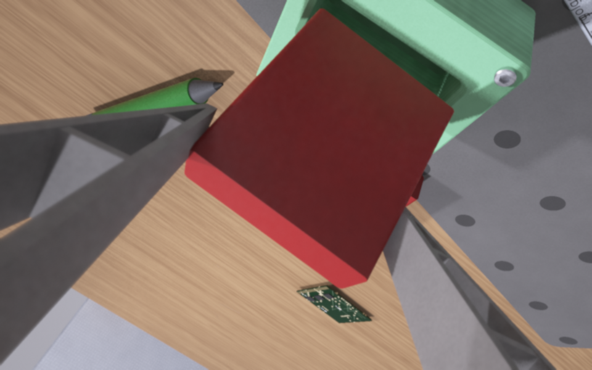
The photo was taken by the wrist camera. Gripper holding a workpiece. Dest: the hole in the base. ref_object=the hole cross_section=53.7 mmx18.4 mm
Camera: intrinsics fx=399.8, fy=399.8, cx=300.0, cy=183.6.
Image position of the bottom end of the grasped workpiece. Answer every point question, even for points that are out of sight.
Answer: [375, 75]
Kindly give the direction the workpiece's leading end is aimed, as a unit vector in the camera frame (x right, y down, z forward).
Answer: [0.51, -0.72, 0.47]
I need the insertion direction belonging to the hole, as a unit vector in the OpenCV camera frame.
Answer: [0.38, -0.72, 0.58]
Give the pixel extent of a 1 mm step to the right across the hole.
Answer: 3.0
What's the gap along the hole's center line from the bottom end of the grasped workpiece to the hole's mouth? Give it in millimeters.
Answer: 5.2 mm
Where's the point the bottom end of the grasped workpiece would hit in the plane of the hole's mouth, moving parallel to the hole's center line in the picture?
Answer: [380, 66]
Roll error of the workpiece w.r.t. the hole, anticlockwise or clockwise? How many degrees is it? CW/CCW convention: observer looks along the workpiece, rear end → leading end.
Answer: 0 degrees
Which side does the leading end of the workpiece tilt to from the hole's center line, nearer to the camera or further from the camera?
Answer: Nearer
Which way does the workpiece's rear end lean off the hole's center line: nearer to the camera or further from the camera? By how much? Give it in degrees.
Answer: Further, 7 degrees
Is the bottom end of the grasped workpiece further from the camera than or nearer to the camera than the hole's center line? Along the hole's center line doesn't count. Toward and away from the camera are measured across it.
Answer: Further
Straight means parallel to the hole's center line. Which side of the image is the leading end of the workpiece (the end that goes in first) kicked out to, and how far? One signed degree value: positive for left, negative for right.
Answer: -7°
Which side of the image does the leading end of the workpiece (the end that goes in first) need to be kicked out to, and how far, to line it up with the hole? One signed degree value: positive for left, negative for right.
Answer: 7°
